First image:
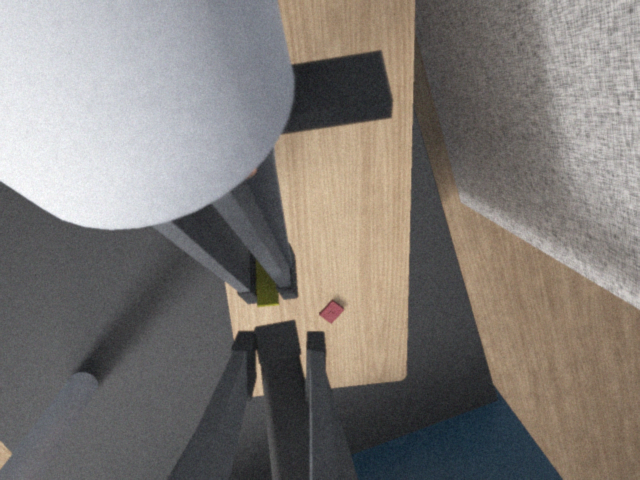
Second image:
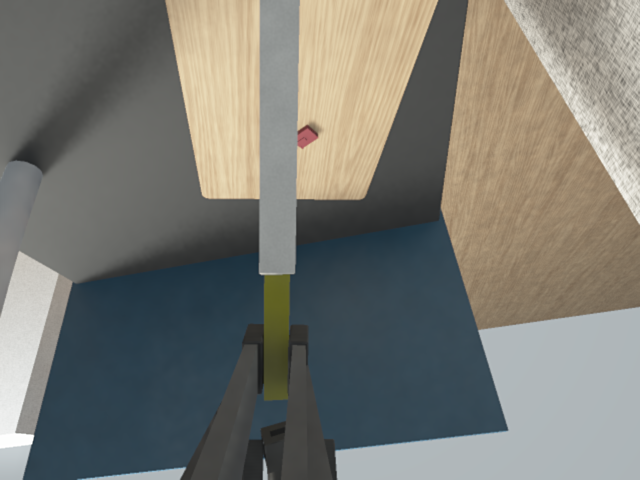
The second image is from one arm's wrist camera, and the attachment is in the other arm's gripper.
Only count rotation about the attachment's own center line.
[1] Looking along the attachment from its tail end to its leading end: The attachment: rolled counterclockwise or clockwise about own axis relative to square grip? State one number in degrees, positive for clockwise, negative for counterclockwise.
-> 9
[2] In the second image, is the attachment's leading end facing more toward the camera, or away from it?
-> toward
